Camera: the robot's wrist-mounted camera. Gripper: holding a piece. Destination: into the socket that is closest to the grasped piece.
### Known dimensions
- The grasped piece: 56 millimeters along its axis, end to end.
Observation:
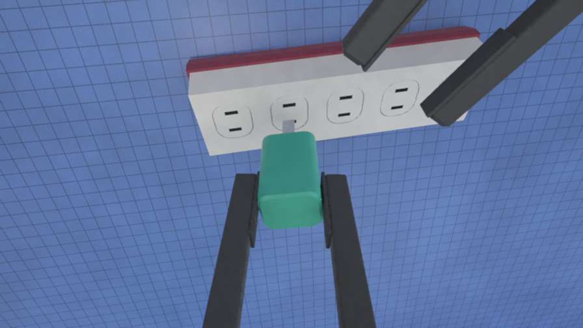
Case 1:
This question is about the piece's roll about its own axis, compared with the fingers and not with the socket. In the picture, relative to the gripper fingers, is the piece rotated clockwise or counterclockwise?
It's rotated counterclockwise.
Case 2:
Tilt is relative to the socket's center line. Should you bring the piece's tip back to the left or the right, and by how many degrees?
The left, 7°
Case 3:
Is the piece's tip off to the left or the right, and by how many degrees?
The right, 7°
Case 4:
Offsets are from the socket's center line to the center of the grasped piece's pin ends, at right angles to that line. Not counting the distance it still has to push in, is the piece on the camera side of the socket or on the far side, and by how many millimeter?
On the far side, 1 mm.
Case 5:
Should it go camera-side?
Yes.
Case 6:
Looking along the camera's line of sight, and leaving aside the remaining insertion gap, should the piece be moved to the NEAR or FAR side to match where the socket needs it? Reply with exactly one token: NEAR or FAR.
NEAR
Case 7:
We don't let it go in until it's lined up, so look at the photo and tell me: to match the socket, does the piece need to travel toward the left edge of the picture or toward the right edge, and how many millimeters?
Toward the right edge, 2 mm
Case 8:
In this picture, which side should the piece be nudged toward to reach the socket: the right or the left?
It should be nudged toward the right.
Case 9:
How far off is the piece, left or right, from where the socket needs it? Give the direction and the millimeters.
2 mm left
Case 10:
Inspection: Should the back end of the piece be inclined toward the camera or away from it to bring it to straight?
The back end should be inclined 7° away from the camera.
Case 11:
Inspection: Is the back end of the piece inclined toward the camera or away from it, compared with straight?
The back end is inclined 7° toward the camera.
